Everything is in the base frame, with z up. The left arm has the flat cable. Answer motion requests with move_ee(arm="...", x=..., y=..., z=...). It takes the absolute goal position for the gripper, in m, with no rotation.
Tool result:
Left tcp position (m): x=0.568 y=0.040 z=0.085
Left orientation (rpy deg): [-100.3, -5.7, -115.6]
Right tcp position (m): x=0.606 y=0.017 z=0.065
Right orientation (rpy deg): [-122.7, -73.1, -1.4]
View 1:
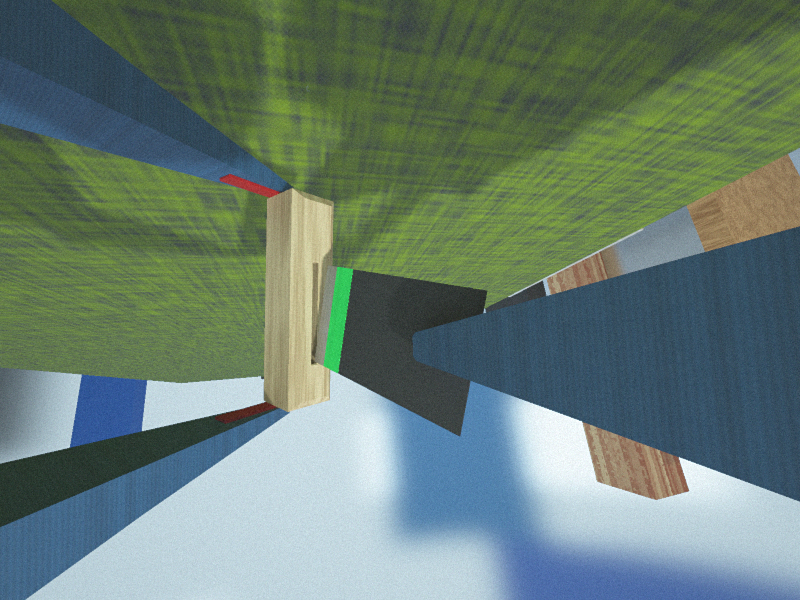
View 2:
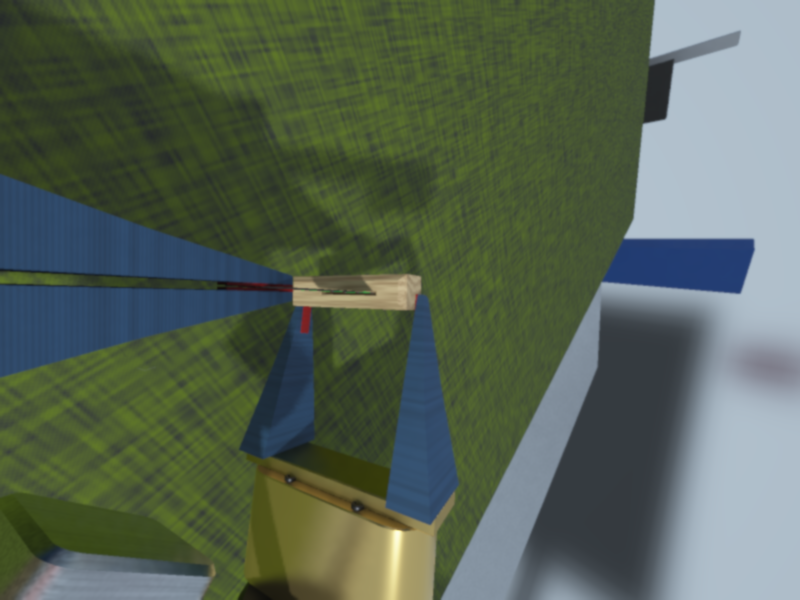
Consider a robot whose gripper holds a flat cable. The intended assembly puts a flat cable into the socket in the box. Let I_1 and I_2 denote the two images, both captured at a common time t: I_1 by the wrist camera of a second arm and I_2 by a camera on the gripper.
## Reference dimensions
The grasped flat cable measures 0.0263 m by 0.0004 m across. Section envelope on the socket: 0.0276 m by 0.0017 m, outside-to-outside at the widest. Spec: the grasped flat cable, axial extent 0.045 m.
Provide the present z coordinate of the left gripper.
0.085
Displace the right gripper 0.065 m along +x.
move_ee(arm="right", x=0.671, y=0.017, z=0.065)
